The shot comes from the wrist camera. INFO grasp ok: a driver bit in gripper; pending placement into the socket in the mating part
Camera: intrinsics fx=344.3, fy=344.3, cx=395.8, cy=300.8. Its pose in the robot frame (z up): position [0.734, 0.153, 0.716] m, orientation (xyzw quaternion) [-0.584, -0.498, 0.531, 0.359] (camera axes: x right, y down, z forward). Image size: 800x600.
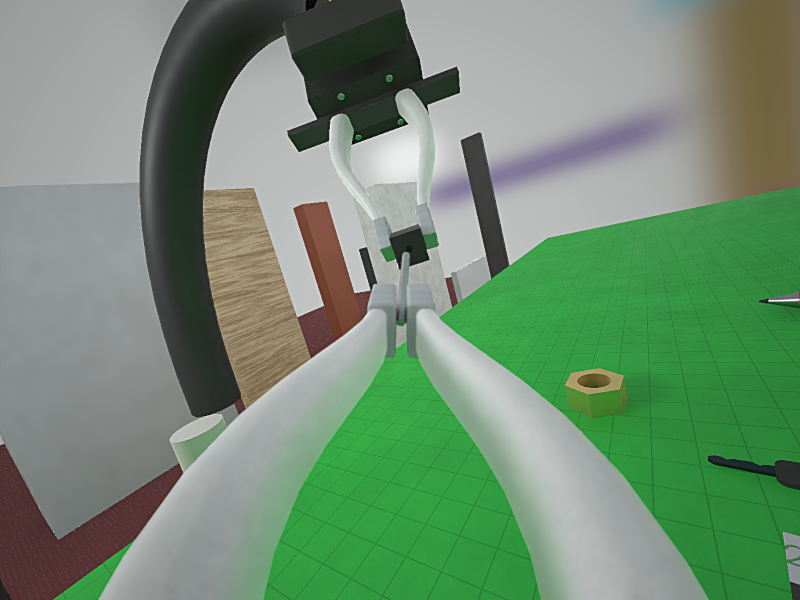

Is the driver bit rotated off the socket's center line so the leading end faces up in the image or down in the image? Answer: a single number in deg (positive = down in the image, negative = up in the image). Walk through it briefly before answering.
Leading end at [406, 255]
50 mm back along its center line: [402, 303]
If it were straight, that would be at [406, 280]
The difference has a component of 22.8 px down in the image
At about 2.69 px/mm, that's 22.8 / 2.69 = 8.5 mm
Its back end leans asin(8.5 / 50) = 10° that way, so its leading end points up in the image
Final answer: -10

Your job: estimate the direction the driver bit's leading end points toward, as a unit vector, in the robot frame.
[-0.96, 0.07, 0.27]

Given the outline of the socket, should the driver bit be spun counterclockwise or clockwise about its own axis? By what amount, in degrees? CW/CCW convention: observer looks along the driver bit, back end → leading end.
Unclear from this view: probably between 19 degrees clockwise and 17 degrees counterclockwise. I'd look again from closer, or from another side.

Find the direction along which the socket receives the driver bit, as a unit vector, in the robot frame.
[-0.99, 0.00, 0.12]

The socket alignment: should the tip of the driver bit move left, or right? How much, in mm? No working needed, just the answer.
1.9 mm right

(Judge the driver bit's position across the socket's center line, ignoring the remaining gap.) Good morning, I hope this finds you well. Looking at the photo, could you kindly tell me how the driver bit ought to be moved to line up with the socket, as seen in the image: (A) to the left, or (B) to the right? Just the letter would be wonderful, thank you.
B

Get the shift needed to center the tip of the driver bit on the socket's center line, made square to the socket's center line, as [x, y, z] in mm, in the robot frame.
[-0.1, 1.6, -1.1]

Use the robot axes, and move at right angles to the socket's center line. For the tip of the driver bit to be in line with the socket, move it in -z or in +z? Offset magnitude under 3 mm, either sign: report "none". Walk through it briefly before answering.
Move right ≈ 1.9 mm, along [-0.03, 0.96, -0.27]
Move down in the image ≈ 0.6 mm, along [-0.11, -0.27, -0.96]
z: 1.9 × -0.27 + 0.6 × -0.96 = -1.1 mm
Final answer: none

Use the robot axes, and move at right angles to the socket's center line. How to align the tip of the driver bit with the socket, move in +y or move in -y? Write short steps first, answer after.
Move right ≈ 1.9 mm, along [-0.03, 0.96, -0.27]
Move down in the image ≈ 0.6 mm, along [-0.11, -0.27, -0.96]
y: 1.9 × 0.96 + 0.6 × -0.27 = 1.7 mm
Final answer: +y

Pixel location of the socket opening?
[409, 249]

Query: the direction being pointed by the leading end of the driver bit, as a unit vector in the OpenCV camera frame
[0.05, -0.47, 0.88]

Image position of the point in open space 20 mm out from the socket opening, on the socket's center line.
[409, 256]

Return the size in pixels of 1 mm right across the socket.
1.8

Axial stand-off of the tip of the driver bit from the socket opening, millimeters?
Hard to tell when looking along the axis: roughly 11 to 31 mm. A side view would help.

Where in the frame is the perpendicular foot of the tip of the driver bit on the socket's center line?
[409, 256]
